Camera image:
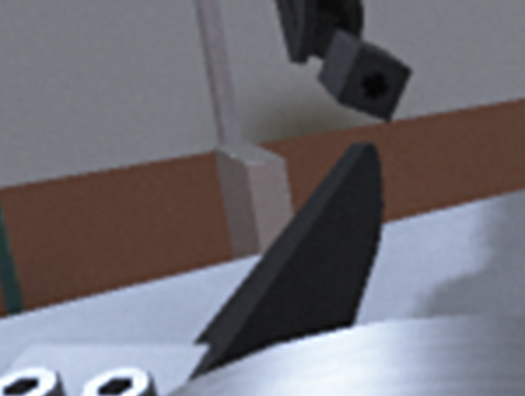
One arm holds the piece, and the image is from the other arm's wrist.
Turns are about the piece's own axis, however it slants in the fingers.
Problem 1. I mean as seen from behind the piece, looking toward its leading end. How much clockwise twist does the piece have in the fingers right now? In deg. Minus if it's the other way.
-16
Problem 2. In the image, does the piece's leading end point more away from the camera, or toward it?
toward
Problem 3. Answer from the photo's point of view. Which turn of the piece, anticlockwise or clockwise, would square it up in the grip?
anticlockwise
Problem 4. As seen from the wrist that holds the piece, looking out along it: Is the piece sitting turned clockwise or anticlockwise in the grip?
anticlockwise
